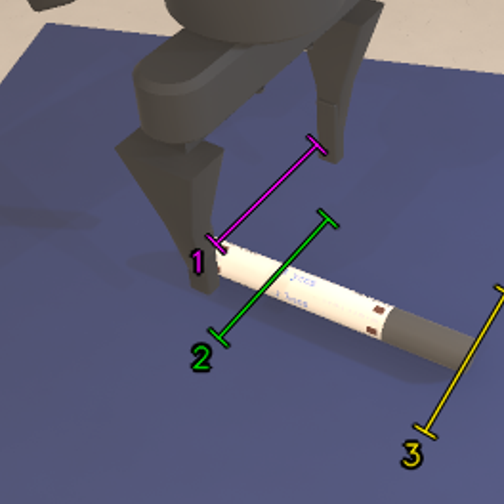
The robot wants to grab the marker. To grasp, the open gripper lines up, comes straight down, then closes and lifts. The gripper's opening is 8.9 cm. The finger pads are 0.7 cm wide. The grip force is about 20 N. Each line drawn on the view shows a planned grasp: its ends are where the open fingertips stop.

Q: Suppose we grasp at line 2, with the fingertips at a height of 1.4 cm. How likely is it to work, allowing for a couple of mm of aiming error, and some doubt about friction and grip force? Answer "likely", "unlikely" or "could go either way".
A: unlikely
